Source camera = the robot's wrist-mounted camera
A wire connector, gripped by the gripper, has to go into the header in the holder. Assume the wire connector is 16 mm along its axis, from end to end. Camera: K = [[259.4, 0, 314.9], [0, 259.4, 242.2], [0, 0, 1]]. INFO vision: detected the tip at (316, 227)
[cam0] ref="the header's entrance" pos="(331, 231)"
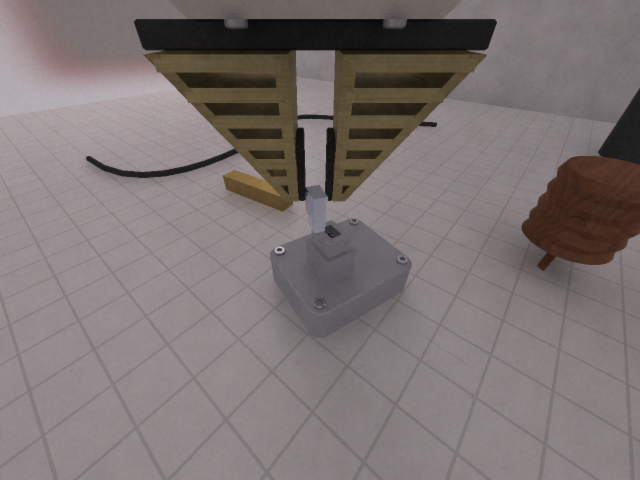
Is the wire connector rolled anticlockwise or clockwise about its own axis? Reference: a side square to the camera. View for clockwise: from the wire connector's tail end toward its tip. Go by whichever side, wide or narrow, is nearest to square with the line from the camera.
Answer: anticlockwise
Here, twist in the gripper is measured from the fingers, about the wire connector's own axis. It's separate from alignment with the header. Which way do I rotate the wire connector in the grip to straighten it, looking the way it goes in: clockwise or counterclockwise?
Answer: clockwise
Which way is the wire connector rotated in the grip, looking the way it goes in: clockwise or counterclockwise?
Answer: counterclockwise
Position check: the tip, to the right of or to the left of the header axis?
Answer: left
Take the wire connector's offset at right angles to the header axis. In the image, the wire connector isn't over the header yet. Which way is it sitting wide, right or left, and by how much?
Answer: Left, 6 mm
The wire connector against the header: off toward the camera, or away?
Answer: toward the camera
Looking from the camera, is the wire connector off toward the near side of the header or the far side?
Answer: Near side
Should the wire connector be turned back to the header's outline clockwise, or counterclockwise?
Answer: counterclockwise
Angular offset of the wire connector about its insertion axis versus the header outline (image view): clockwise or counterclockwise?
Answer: clockwise
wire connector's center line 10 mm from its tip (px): (316, 206)
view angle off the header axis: 52°
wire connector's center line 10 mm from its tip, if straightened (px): (316, 206)
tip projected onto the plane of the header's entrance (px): (316, 237)
